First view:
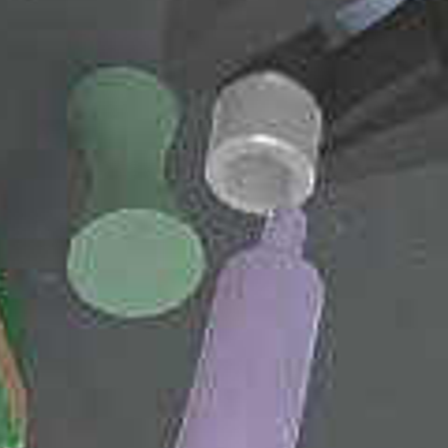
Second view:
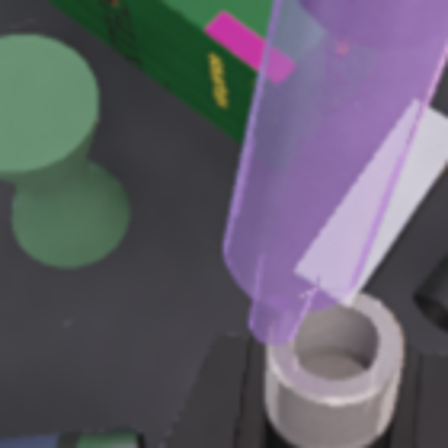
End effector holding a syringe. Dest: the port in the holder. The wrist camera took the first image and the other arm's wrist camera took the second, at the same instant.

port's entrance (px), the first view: (259, 179)
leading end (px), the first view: (287, 218)
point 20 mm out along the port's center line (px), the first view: (242, 314)
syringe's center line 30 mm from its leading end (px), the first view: (246, 403)
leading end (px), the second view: (273, 324)
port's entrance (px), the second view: (335, 341)
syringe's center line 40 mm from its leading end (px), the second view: (365, 14)
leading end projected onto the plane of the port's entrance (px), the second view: (273, 332)
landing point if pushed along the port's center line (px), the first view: (288, 209)

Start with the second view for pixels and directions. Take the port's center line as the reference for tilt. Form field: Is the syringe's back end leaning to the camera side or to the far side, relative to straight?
The back end leans 2° to the camera side.

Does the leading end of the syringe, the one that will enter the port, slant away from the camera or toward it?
away

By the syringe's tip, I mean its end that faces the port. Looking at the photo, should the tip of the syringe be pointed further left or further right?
It should be pointed further right.

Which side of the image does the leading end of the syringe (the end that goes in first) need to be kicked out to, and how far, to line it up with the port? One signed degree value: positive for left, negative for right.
-8°

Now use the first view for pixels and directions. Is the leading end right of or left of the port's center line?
right
